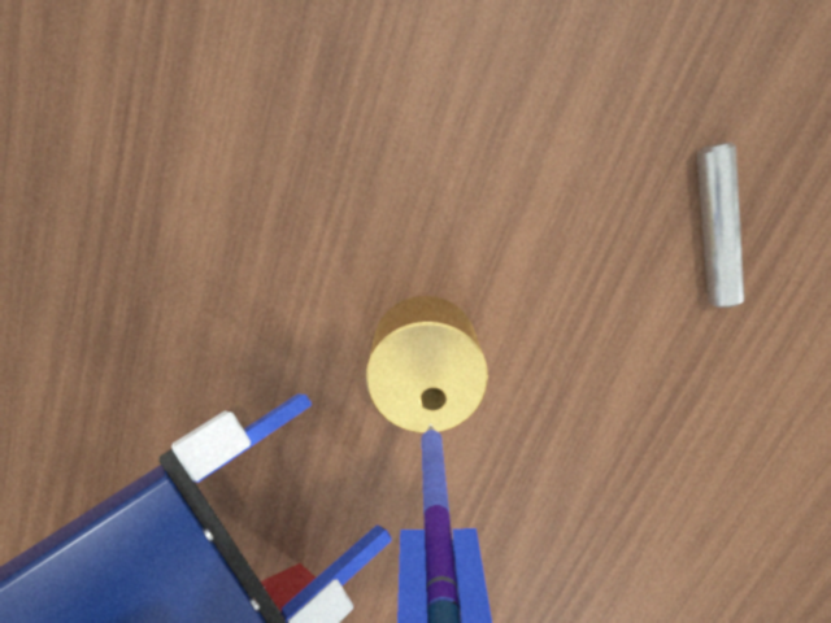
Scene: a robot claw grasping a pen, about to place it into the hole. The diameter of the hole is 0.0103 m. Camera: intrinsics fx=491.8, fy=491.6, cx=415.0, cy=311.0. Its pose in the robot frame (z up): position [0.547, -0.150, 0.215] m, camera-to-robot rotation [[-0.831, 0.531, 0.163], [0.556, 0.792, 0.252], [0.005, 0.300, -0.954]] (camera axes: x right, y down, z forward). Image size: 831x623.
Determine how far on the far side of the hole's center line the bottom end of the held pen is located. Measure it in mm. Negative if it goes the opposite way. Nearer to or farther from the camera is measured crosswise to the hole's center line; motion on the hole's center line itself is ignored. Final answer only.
1.4
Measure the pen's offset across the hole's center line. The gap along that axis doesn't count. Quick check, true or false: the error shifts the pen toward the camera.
False
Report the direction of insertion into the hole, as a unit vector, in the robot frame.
[0.00, 0.00, -1.00]
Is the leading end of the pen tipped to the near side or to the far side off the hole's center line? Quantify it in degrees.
0.0°
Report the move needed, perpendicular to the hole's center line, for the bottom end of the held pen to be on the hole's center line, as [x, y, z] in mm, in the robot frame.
[-2.2, -0.4, 0.0]
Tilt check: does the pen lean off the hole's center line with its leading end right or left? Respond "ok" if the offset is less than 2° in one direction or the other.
ok
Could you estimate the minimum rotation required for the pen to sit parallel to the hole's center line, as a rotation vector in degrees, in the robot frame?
[0, 0, 0]
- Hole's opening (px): [433, 399]
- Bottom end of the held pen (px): [430, 424]
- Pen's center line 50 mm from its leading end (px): [437, 520]
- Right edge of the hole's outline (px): [446, 398]
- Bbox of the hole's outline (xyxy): [420, 387, 446, 411]
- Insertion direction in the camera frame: [0.00, -0.30, 0.95]
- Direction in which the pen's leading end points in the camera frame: [0.00, -0.30, 0.95]
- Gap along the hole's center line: 16.6 mm
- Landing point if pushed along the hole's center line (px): [429, 403]
